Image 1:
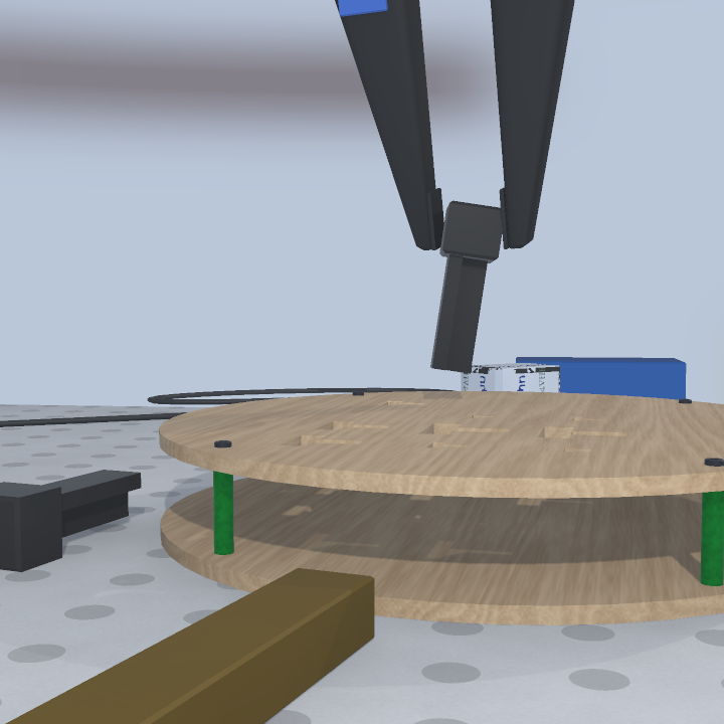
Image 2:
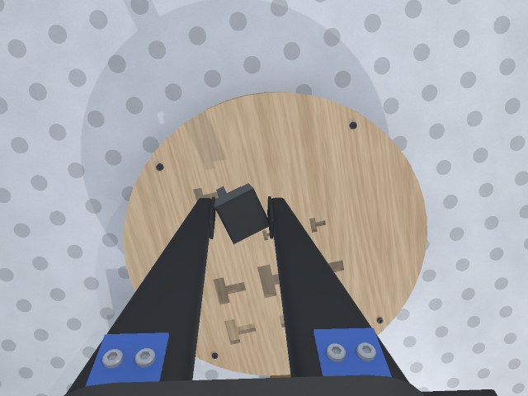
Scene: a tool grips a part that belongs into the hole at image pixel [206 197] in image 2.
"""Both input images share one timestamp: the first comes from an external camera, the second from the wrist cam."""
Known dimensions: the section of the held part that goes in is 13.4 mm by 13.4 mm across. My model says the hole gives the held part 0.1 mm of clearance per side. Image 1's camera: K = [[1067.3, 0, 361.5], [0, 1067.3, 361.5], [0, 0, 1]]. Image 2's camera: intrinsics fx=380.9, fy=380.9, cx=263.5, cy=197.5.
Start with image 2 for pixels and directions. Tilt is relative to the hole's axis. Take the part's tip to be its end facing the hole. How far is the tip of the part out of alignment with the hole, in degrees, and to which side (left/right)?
5 degrees, left

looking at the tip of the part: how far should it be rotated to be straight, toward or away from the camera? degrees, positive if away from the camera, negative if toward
-7°

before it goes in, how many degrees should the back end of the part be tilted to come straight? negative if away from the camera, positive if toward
-7°

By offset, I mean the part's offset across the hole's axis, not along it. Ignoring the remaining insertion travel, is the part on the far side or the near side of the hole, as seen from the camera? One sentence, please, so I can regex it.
It is on the near side.

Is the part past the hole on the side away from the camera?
No

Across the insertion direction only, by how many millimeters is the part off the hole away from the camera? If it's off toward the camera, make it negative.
-8 mm

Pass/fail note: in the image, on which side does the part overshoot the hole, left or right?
Right

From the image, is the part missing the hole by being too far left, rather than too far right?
No

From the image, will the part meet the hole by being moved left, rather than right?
Yes

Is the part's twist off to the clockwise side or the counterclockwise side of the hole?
counterclockwise

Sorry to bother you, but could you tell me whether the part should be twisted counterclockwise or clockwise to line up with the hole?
Clockwise

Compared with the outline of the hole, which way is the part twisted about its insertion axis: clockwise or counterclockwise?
It's twisted counterclockwise.
